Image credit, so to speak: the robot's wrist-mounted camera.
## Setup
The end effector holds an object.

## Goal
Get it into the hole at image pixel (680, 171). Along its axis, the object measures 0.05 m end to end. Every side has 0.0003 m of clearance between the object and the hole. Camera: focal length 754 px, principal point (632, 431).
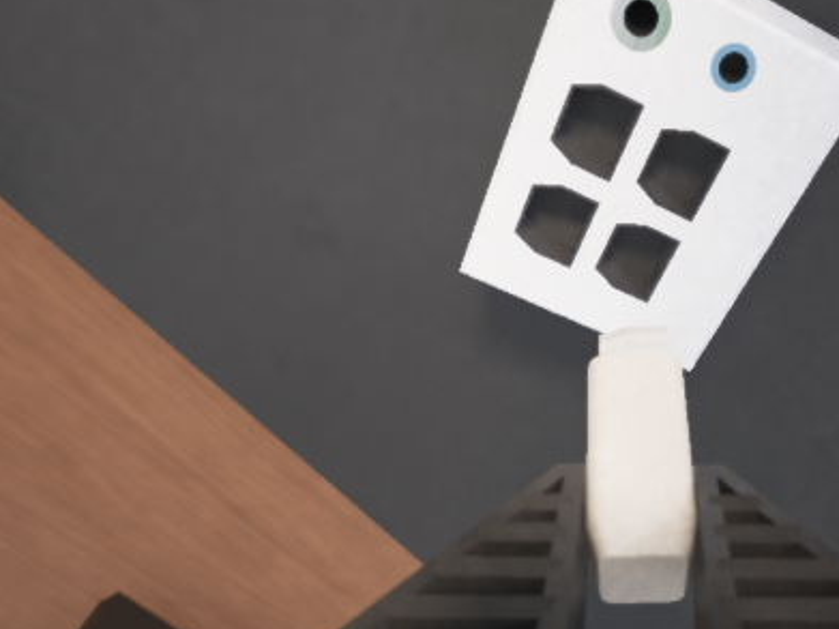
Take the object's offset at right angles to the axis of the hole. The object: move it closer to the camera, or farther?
Closer
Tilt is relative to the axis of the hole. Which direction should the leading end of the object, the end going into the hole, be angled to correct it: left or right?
right
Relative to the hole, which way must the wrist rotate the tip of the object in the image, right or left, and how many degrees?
Right, 6 degrees
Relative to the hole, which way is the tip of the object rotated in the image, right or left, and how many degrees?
Left, 6 degrees
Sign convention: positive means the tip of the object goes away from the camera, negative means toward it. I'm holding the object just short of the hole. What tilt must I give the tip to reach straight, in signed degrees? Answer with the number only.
12
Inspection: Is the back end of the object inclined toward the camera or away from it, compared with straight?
The back end is inclined 12° away from the camera.
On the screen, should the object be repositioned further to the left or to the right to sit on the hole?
It should be repositioned further to the right.
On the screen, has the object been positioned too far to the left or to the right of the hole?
It has been positioned too far to the left.
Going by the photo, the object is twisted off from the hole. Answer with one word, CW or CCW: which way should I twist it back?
CW
